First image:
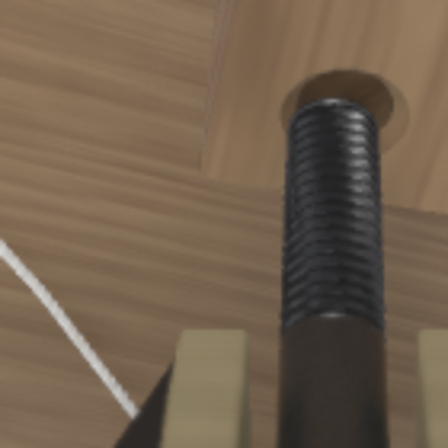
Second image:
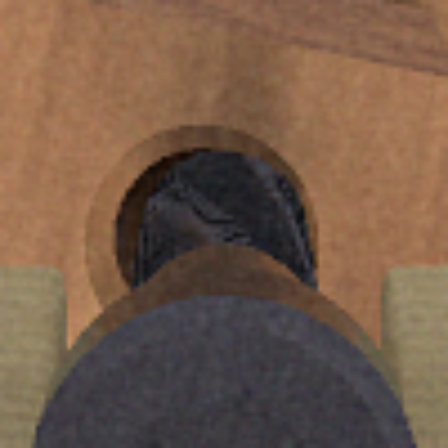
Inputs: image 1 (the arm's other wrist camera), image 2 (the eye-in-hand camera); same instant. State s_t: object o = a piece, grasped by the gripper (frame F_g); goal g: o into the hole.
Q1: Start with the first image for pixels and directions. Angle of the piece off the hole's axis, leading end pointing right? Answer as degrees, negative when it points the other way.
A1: 0.0

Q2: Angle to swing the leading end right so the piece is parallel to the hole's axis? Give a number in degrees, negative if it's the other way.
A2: 0.0

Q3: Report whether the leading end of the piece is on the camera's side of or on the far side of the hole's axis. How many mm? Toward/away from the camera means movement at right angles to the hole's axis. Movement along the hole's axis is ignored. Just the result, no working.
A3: far side, 1 mm

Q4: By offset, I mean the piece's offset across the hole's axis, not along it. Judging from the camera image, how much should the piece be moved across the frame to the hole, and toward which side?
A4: 2 mm toward the right

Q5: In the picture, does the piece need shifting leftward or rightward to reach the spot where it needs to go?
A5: It needs shifting rightward.
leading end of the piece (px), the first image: (332, 128)
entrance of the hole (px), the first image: (345, 116)
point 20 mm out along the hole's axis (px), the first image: (346, 238)
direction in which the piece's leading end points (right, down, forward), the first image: [0.00, -0.59, 0.81]
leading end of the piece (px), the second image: (223, 233)
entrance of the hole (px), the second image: (201, 244)
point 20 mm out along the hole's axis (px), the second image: (198, 309)
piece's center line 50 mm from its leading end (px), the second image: (223, 426)
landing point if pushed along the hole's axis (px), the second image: (223, 230)
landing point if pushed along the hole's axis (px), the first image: (332, 122)
